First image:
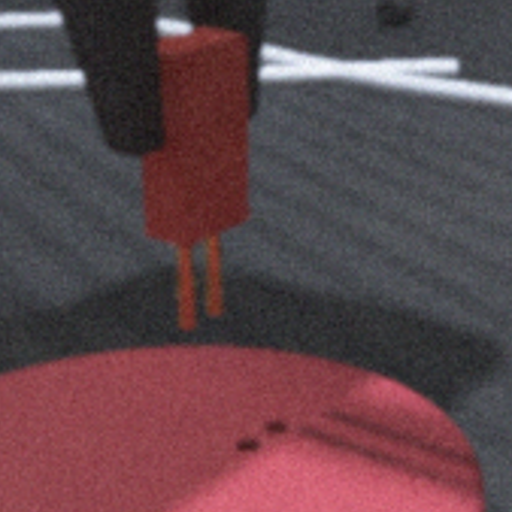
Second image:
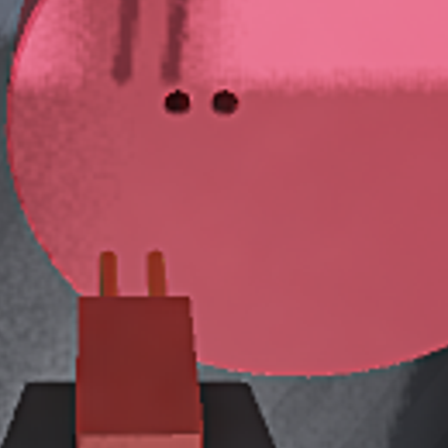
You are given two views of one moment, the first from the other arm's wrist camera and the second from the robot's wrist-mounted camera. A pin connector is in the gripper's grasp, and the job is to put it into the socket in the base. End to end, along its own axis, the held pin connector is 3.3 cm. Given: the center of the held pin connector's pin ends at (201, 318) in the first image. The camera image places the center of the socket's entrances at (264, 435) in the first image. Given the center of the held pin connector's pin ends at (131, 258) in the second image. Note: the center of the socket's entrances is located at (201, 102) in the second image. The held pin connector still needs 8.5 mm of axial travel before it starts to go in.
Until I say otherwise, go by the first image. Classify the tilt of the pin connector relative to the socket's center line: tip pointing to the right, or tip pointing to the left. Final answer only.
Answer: Left
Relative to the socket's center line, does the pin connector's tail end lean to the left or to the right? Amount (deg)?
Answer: Right, 3 deg
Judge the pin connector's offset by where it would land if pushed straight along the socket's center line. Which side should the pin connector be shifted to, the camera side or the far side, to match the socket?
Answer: The camera side, 15 mm.
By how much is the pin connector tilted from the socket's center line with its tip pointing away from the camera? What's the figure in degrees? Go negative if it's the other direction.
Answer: 3
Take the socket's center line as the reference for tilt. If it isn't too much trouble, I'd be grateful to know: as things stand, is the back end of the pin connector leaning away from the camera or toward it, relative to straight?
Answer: Toward
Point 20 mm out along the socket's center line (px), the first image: (253, 268)
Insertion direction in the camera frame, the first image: [0.01, 0.90, 0.43]
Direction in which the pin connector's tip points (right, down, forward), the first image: [-0.05, 0.88, 0.47]
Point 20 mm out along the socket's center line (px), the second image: (211, 208)
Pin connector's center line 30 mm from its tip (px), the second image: (138, 435)
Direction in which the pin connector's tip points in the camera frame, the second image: [-0.06, -0.30, 0.95]
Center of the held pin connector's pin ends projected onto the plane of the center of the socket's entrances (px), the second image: (130, 213)
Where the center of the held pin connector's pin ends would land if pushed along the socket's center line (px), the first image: (206, 382)
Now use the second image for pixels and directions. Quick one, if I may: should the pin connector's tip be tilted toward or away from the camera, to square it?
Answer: Toward
